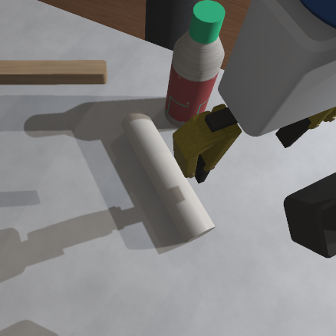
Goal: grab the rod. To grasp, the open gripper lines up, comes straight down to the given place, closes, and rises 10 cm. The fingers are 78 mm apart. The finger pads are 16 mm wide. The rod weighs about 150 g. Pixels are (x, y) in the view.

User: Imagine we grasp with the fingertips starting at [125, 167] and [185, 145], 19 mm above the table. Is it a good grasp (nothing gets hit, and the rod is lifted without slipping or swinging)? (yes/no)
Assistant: yes
